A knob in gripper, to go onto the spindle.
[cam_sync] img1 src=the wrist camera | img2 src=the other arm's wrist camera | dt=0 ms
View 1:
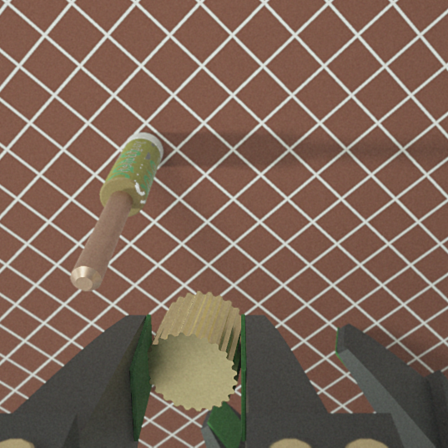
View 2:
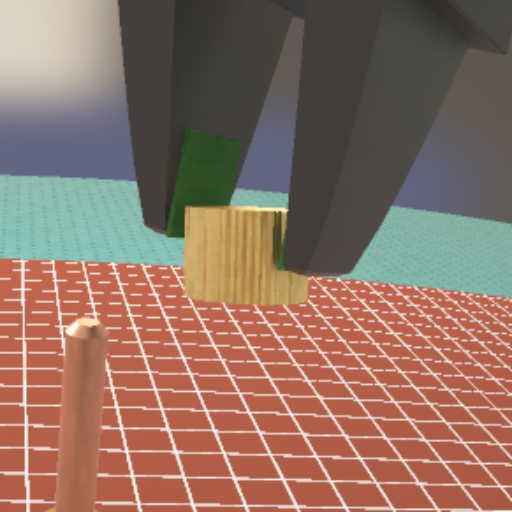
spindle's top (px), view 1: (83, 283)
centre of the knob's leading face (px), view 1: (206, 327)
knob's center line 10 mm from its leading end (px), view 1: (195, 359)
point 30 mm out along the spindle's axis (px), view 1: (38, 384)
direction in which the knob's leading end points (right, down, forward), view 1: [0.17, -0.30, 0.94]
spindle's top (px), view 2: (87, 321)
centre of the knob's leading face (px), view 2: (245, 296)
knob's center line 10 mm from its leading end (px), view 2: (247, 233)
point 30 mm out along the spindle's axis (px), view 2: (99, 160)
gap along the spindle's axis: 14 mm
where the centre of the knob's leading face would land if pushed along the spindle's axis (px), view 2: (233, 378)
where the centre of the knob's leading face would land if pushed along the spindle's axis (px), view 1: (209, 286)
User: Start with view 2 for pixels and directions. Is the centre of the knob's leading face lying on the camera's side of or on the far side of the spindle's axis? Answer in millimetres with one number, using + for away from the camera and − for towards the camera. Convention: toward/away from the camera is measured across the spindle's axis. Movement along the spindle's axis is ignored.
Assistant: -19
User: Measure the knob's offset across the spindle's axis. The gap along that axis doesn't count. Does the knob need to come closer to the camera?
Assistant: No.
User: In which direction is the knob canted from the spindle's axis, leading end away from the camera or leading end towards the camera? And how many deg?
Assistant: towards, 10°
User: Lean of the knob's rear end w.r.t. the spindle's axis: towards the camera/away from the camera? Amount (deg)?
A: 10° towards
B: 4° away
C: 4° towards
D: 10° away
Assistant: D
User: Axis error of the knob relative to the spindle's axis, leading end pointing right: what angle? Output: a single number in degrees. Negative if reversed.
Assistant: 5
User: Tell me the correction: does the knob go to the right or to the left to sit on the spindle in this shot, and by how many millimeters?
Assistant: To the left, 26 millimeters
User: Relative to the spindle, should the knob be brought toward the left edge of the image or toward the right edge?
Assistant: It should be brought toward the left edge.
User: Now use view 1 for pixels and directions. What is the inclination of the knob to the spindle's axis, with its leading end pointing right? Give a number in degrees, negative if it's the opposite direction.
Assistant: 11
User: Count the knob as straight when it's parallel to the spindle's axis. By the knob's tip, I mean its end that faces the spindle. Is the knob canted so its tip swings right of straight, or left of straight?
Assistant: Right
